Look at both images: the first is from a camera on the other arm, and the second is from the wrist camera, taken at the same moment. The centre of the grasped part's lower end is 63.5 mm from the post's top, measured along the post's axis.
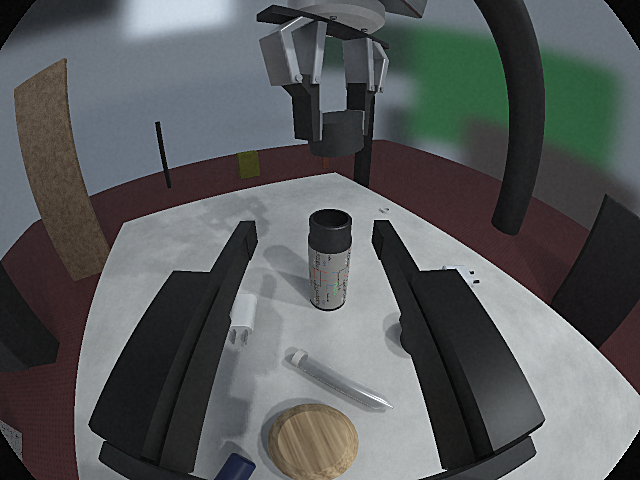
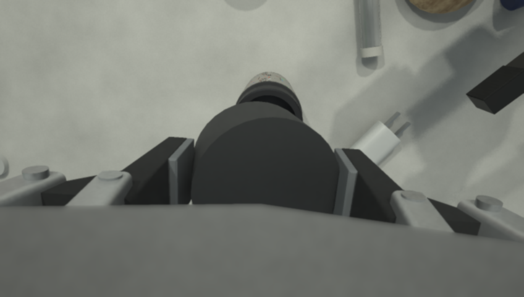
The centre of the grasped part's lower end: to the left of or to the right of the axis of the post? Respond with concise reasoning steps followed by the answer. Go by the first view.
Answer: Leading end at [336, 147], post at [330, 217]
Gap along the axis ≈ 63.5 mm
Pushed straight on, it lands at [334, 216]
Its miss has a component of 3.5 px to the right
Scale that way ≈ 1.1 px/mm
Offset = 3.5 / 1.1 = 3.2 mm
So: right
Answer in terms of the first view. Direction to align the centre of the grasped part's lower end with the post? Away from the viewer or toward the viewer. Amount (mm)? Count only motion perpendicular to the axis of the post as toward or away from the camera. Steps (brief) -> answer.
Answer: The first view: leading end at [336, 147], post at [330, 217]
The second view: leading end at [254, 161], post at [267, 124]
Let g be the gap along the axis, d the offset away from the first view's camera, and s the offset to the right in the first view
s ≈ 3.2 mm
In the first view it looks 57.4 mm out along the axis: 0.88 g + 0.47 d = 57.4
In the second view it looks -4.4 mm across the axis (right is positive): -0.76 d - 0.65 s = -4.4
Solving: g = 63.6 mm, d = 3.1 mm
So: toward, 3.1 mm
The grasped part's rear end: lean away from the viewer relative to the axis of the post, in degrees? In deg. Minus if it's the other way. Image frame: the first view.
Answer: -9
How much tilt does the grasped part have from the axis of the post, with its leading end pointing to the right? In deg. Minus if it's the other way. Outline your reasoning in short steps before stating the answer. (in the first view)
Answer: Leading end at [336, 147]
20 mm back along its center line: [333, 123]
If it were straight, that would be at [337, 122]
The difference has a component of 3.7 px to the left
At about 1.3 px/mm, that's 3.7 / 1.3 = 2.8 mm
Its rear end leans asin(2.8 / 20) = 8° that way, so its leading end points to the right
So: +8
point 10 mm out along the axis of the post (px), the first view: [331, 207]
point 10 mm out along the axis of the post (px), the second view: [267, 128]
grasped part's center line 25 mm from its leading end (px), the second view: [268, 190]
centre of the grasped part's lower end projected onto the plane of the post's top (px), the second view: [259, 123]
